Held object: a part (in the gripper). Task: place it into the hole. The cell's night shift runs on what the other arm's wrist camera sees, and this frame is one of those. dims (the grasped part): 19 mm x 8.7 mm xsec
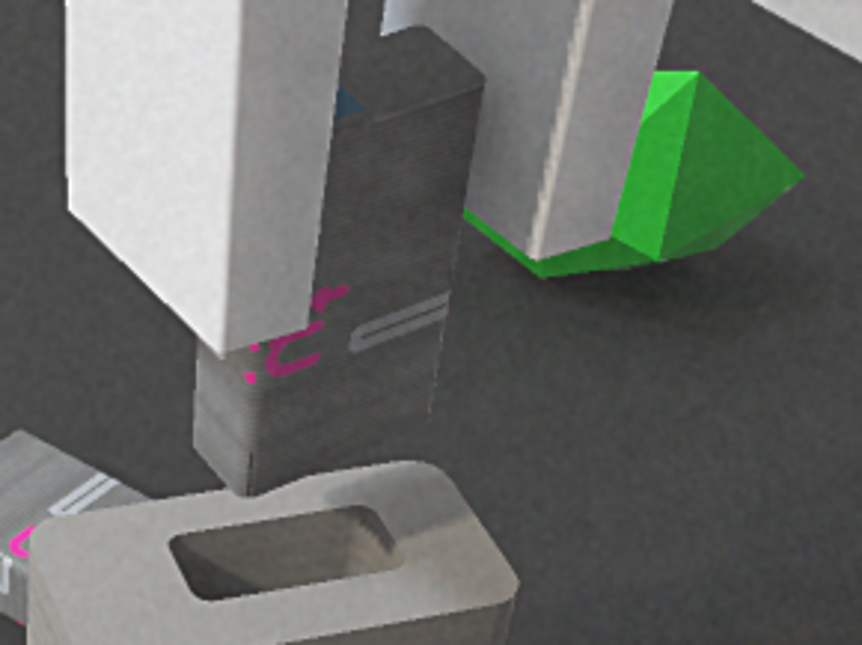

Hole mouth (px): (286, 551)
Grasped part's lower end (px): (311, 434)
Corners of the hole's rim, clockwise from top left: (162, 536), (370, 502), (411, 566), (197, 604)
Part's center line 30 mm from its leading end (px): (344, 126)
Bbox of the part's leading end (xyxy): [186, 367, 434, 506]
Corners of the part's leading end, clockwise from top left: (186, 441), (376, 367), (434, 427), (241, 506)
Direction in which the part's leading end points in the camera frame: [-0.01, 0.64, 0.77]
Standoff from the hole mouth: 0.012 m
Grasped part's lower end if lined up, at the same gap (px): (300, 442)
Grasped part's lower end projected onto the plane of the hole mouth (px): (296, 544)

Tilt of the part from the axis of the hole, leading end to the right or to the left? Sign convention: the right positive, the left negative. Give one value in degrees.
1

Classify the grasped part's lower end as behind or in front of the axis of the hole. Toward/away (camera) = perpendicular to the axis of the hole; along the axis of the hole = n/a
Behind

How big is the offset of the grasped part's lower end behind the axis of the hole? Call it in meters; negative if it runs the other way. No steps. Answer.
0.001

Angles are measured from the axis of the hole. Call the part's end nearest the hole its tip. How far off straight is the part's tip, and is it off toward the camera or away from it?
7°, away from the camera

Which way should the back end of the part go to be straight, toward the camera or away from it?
Away from the camera, by 7°.

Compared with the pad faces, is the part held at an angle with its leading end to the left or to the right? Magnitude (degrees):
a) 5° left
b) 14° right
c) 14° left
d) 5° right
d

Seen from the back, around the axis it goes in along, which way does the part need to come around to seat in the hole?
Clockwise

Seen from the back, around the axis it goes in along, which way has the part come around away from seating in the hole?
Counterclockwise
